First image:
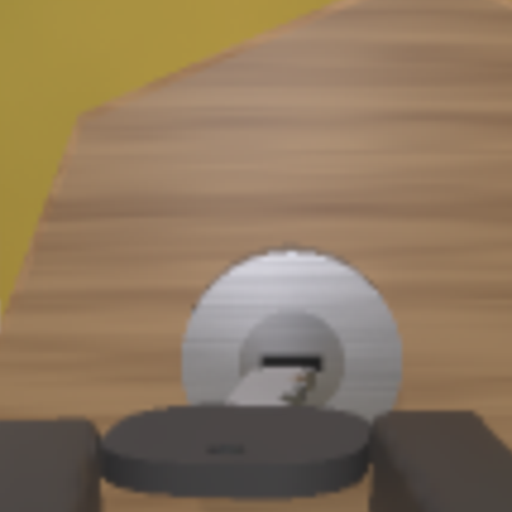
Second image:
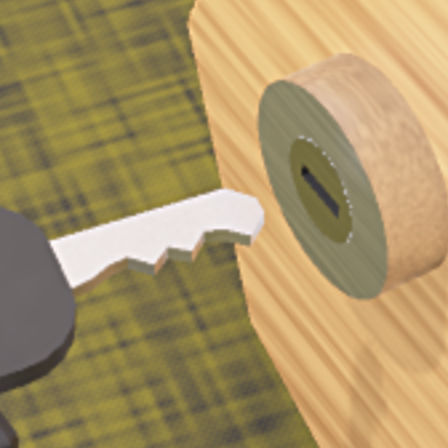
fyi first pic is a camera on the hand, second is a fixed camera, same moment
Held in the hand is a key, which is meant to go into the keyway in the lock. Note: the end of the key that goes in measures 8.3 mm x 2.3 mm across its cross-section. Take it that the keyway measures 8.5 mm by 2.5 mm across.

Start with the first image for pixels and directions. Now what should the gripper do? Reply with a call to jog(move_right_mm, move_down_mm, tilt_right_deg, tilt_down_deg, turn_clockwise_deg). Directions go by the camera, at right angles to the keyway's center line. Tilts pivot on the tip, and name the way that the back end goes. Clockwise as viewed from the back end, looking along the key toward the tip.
jog(0.9, 0.1, 8, 0, 0)
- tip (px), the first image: (286, 375)
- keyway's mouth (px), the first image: (292, 363)
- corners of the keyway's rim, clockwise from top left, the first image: (260, 354), (323, 354), (323, 372), (260, 373)
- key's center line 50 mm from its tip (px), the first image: (221, 473)
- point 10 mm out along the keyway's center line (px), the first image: (293, 378)
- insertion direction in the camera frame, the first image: [0.08, -0.15, 0.99]
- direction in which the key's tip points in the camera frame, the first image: [0.22, -0.14, 0.97]
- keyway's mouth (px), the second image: (320, 190)
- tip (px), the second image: (259, 210)
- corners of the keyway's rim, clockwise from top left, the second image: (302, 162), (339, 206), (338, 219), (301, 175)
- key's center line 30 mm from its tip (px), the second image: (31, 280)
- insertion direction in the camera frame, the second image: [0.87, -0.37, 0.33]
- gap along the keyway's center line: 8.4 mm
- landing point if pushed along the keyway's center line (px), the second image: (316, 185)
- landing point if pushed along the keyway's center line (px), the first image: (284, 363)
